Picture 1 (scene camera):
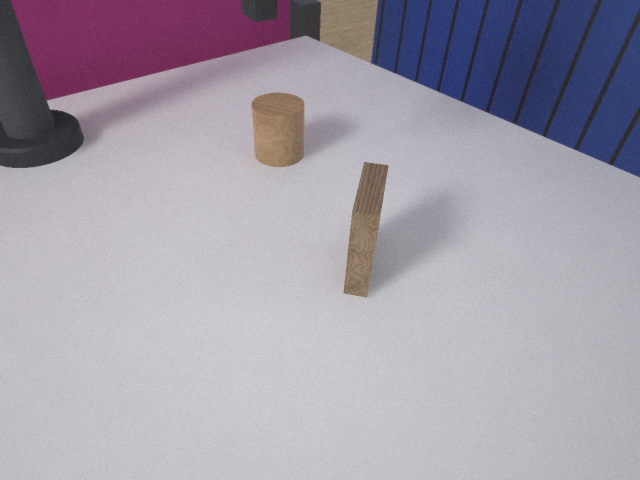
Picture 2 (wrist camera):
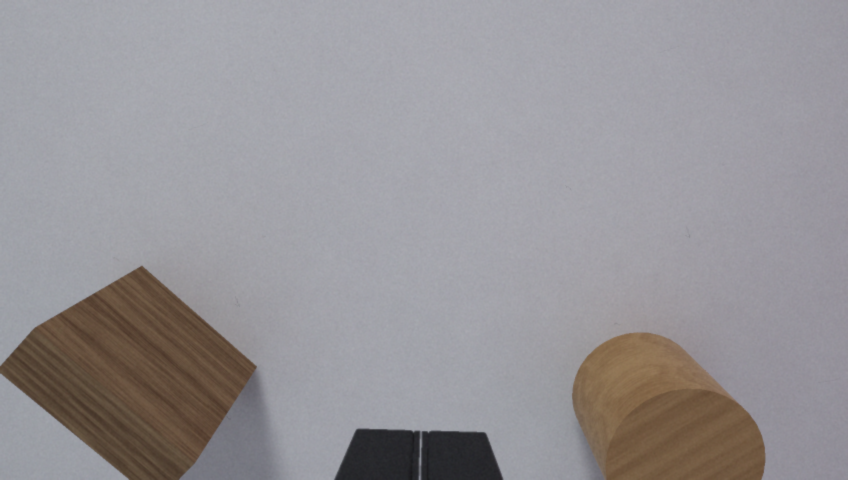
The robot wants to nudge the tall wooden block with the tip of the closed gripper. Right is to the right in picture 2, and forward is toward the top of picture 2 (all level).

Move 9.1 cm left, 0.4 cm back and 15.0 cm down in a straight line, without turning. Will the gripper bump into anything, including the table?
Yes
